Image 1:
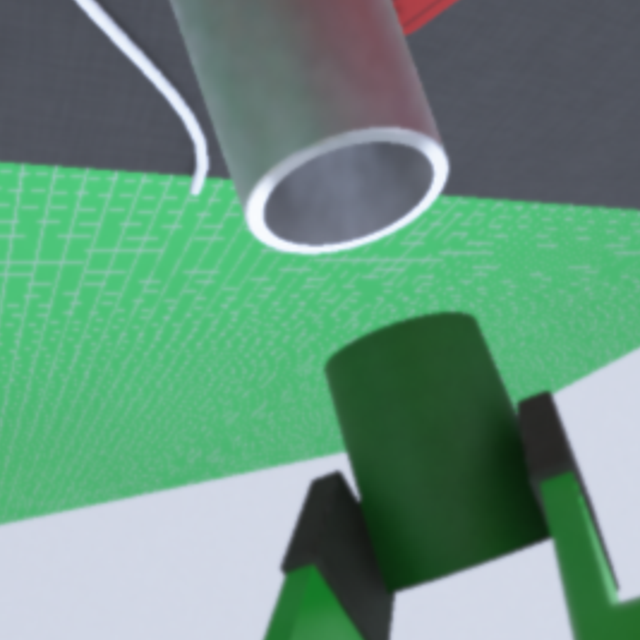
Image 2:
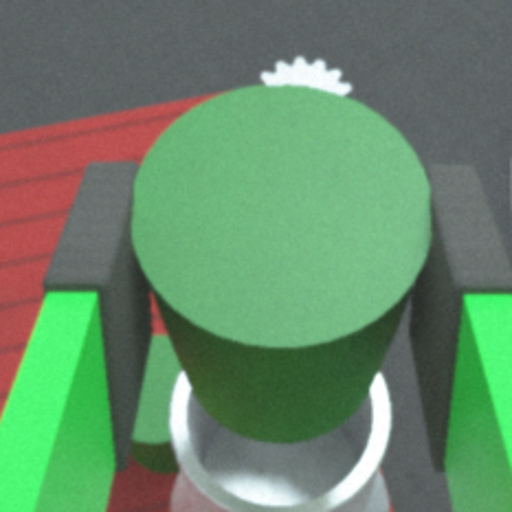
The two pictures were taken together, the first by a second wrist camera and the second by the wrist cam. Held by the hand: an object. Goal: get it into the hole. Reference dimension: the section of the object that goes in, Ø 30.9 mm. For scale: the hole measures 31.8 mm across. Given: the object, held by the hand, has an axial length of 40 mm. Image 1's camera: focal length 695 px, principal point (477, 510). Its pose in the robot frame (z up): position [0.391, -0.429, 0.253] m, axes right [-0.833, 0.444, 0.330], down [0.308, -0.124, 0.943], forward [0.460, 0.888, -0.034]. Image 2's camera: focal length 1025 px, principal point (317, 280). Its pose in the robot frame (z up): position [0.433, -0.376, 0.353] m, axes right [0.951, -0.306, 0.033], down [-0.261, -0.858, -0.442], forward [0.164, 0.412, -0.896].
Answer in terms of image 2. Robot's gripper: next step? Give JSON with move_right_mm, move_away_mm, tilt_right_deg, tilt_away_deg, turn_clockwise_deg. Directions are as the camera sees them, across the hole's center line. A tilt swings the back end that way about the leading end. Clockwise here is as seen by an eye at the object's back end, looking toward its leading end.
{"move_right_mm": -0.1, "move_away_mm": 0.2, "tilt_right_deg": 0, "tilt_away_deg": 0, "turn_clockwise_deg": 0}
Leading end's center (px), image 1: (401, 348)
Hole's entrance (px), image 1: (350, 199)
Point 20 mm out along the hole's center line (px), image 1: (387, 304)
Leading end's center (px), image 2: (281, 348)
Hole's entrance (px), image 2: (280, 411)
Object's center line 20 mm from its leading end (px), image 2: (281, 287)
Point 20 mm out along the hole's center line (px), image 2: (280, 368)
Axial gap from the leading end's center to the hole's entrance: 28.3 mm
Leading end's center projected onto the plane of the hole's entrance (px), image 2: (281, 412)
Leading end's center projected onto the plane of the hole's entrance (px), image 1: (349, 199)
